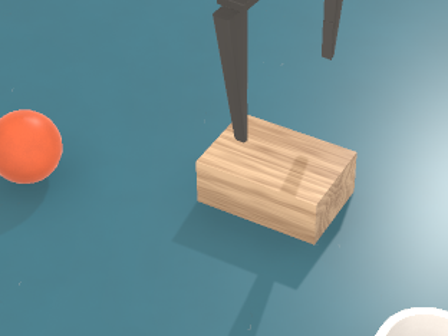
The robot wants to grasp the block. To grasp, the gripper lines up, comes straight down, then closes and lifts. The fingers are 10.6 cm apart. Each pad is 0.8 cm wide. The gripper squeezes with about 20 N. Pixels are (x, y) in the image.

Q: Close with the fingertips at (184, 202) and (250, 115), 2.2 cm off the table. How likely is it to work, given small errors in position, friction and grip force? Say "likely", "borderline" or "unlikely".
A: likely
